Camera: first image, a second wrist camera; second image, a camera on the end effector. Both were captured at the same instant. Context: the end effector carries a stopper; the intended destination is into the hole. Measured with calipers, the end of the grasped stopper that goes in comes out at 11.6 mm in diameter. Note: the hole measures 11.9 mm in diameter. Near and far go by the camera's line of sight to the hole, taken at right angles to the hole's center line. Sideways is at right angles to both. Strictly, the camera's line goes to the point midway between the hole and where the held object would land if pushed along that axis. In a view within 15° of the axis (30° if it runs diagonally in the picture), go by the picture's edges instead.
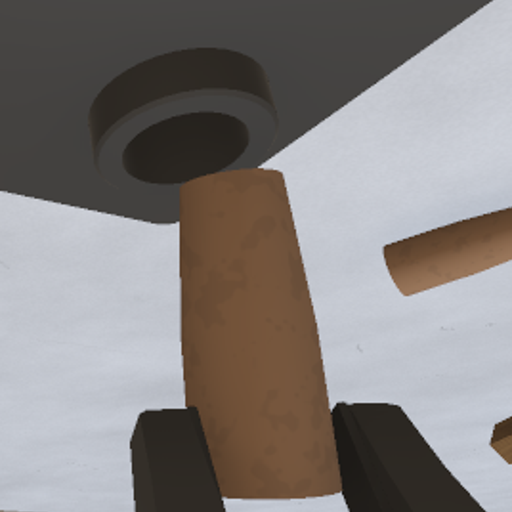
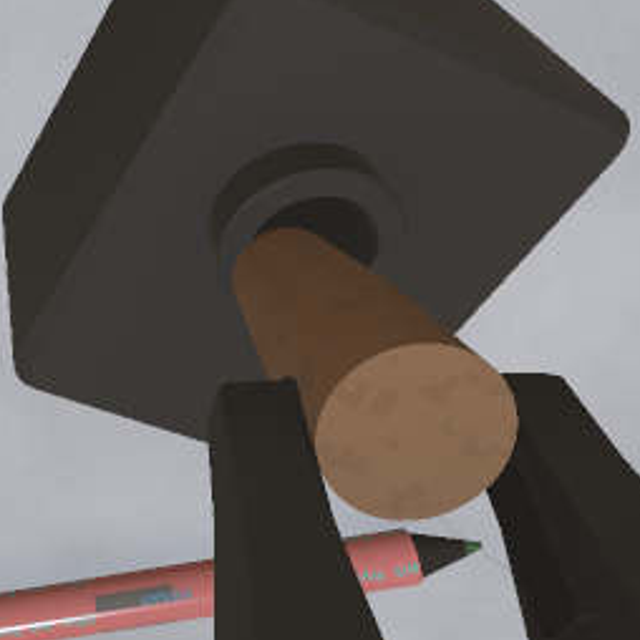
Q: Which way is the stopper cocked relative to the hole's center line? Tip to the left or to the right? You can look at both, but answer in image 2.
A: left
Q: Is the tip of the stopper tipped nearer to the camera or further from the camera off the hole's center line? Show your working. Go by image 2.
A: If it were straight, the stopper would be seen about 41° from end-on
It's seen about 26° from end-on
Its rear end leans 41 - 26 = 15° nearer to the camera, so its tip points further from the camera
=> further
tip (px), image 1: [230, 182]
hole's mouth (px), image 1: [184, 150]
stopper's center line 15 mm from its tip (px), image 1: [248, 342]
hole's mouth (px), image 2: [313, 250]
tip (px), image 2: [284, 276]
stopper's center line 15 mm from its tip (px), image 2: [343, 347]
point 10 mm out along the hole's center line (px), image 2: [348, 320]
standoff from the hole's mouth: 3.8 mm
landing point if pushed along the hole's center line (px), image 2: [273, 251]
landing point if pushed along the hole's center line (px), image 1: [222, 149]
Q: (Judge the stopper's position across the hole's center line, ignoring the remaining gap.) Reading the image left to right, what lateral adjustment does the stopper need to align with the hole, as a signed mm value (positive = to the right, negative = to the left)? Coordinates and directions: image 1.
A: -3.4 mm
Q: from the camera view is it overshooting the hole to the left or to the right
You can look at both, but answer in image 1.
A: to the right
